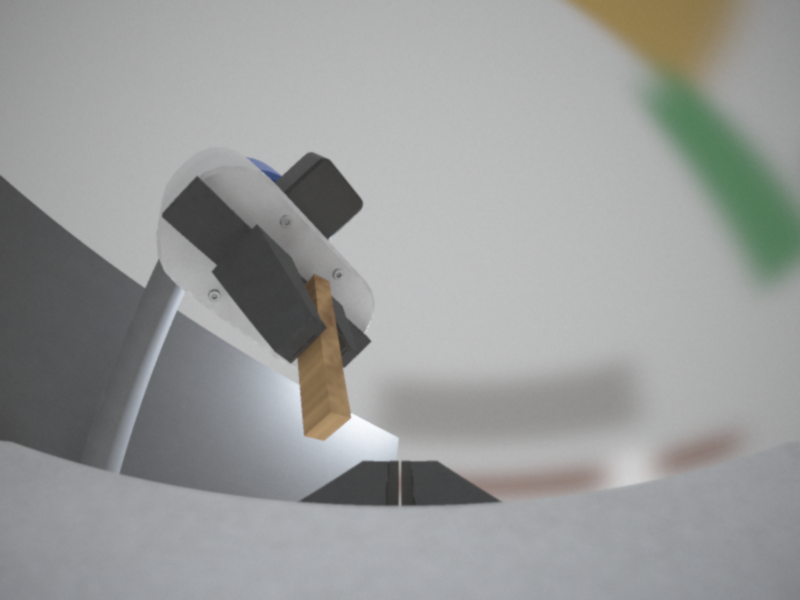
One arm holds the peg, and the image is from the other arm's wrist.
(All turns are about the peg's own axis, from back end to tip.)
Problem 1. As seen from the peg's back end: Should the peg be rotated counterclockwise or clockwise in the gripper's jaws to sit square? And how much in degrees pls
counterclockwise, 17°
